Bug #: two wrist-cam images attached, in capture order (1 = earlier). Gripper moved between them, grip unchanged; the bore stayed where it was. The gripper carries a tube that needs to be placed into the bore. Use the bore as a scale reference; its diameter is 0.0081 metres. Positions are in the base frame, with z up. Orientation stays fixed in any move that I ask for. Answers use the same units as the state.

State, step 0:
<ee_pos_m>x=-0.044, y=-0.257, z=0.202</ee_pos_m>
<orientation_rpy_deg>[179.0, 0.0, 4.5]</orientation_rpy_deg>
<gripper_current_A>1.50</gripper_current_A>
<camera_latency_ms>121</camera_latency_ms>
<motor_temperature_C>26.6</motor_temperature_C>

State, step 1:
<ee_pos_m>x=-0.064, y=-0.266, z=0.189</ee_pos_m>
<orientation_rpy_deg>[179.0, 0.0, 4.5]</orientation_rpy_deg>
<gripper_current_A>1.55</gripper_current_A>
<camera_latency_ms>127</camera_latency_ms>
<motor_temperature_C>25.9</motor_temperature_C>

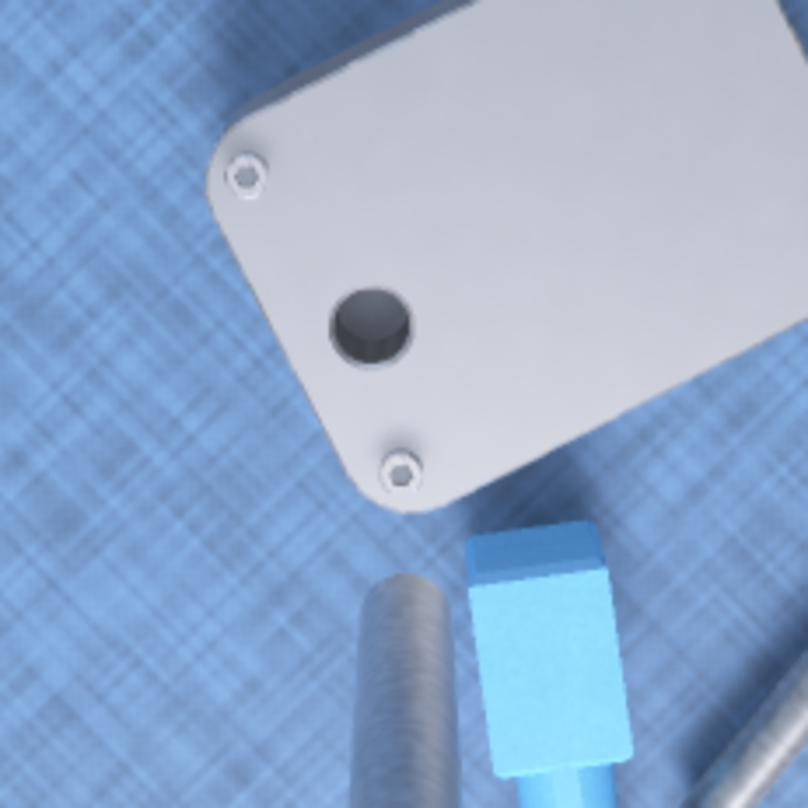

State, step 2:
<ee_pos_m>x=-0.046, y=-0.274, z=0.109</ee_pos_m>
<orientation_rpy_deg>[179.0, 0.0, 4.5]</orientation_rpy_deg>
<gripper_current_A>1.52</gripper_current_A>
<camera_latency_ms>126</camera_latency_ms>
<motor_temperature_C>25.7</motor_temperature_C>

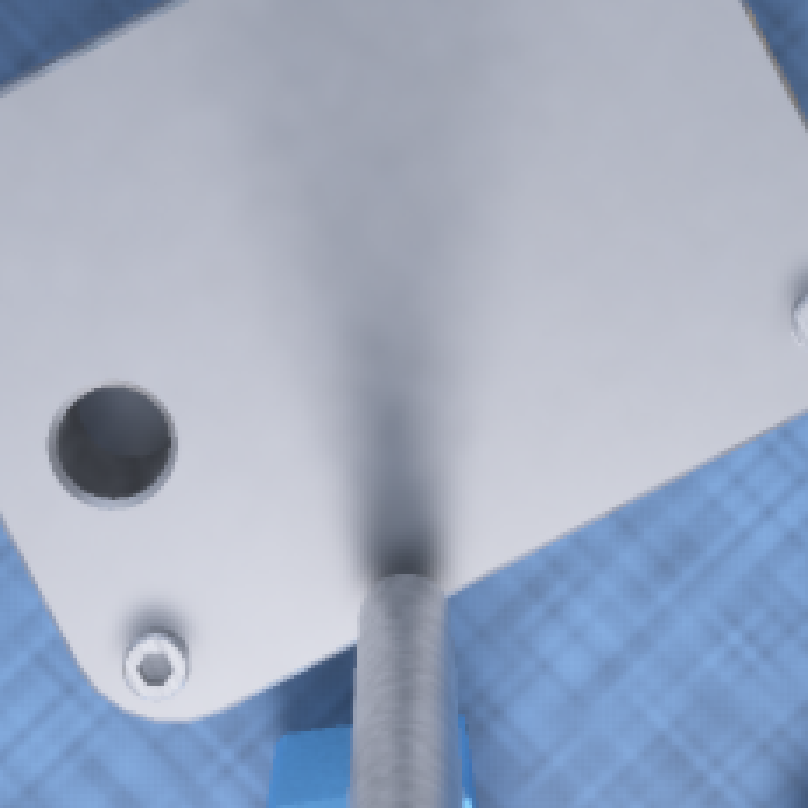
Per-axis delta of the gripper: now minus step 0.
x=-0.002, y=-0.017, z=-0.093
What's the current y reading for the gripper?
-0.274
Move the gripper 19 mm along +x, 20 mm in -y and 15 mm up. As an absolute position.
x=-0.027, y=-0.294, z=0.124
